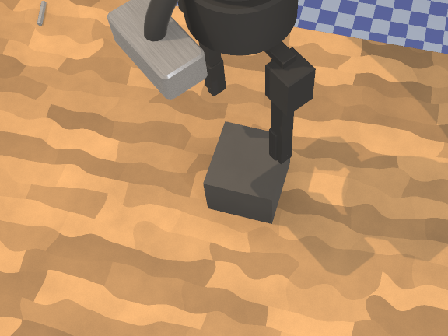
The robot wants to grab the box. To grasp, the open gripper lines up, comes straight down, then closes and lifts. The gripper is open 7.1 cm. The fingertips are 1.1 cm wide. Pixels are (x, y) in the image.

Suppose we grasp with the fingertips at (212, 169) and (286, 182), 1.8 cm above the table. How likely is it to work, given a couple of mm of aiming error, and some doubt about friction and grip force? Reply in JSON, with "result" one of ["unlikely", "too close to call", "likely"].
{"result": "likely"}
